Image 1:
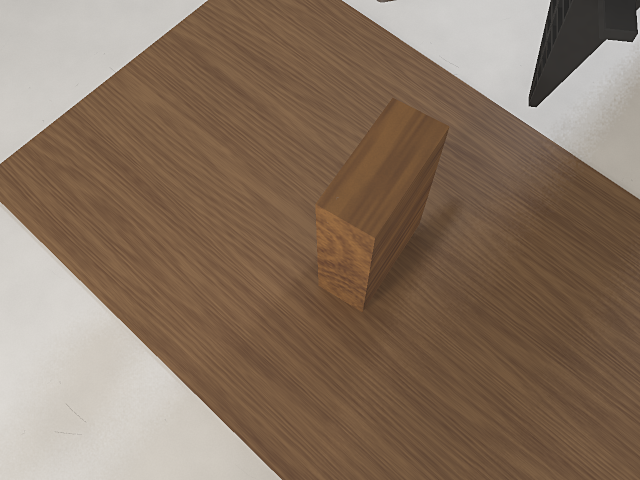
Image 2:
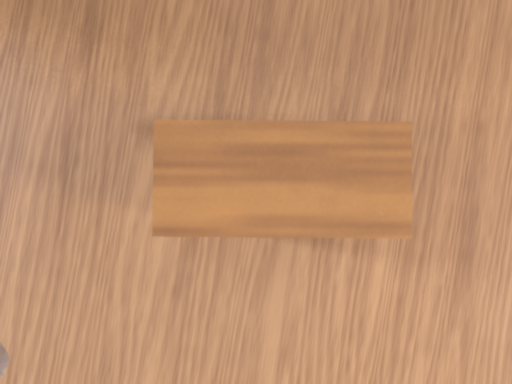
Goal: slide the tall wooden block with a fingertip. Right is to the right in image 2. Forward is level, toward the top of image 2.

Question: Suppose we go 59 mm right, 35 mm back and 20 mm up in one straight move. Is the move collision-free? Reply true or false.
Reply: true
